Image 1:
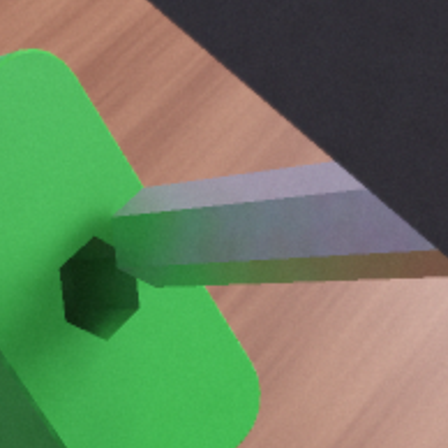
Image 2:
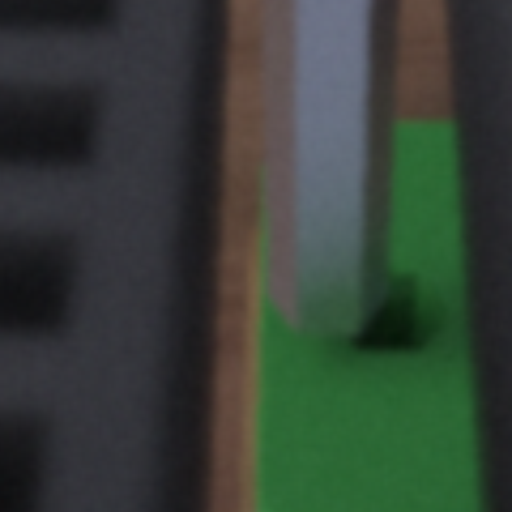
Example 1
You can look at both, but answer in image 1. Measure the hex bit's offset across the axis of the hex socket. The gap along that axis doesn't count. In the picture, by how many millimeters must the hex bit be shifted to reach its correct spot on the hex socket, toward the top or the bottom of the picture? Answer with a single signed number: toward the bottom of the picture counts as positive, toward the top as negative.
+4.8 mm

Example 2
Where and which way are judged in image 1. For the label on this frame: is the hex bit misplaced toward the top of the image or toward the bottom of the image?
Top

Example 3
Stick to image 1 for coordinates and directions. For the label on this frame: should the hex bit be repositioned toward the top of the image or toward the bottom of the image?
Bottom

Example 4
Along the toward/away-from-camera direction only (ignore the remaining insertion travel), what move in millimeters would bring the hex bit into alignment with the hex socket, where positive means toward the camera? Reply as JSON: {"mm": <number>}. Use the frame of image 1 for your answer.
{"mm": 3.0}
